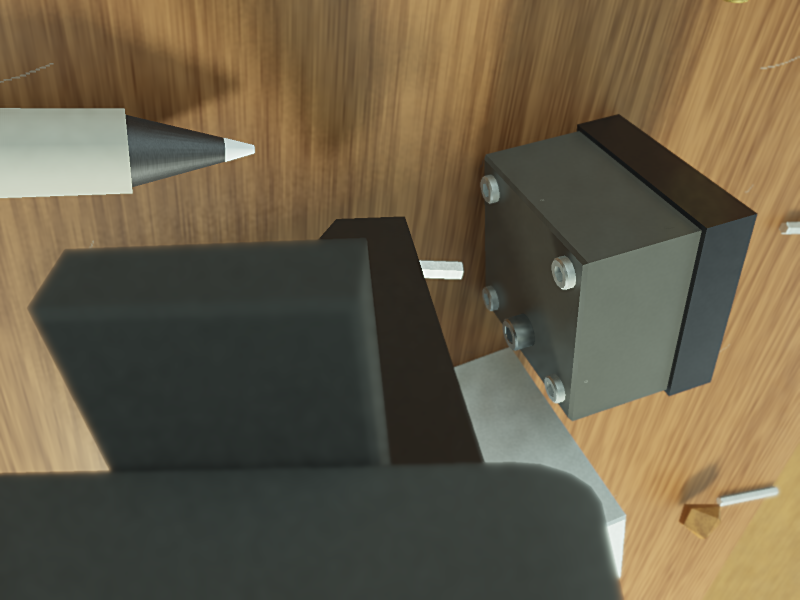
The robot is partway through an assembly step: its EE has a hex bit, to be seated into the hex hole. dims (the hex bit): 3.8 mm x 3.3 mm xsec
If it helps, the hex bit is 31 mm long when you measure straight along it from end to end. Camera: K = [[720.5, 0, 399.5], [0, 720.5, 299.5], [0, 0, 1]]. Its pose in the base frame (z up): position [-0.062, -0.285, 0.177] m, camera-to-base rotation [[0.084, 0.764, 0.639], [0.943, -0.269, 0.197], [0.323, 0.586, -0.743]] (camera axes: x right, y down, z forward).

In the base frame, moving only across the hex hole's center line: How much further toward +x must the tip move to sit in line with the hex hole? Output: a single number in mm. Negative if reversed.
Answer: +22.8
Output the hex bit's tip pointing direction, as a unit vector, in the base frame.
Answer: [0.30, 0.95, 0.08]
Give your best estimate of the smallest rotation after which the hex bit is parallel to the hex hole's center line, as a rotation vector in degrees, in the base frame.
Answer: [-5, 0, 17]
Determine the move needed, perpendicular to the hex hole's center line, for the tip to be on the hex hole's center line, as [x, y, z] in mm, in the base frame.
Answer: [22.8, 0.0, -1.0]
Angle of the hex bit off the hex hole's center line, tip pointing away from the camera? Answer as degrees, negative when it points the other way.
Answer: +8
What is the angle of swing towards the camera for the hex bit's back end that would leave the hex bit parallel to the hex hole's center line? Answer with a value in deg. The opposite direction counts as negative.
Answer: -8
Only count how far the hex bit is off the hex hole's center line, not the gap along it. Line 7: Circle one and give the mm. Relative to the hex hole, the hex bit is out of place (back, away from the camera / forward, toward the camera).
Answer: Forward, toward the camera, 16.3 mm
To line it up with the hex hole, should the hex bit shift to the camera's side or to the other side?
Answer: the other side
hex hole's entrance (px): (508, 335)
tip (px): (460, 270)
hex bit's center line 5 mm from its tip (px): (437, 269)
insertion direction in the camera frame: [0.94, -0.27, 0.20]
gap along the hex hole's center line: 11.3 mm
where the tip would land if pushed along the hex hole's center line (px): (512, 255)
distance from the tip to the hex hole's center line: 22.8 mm
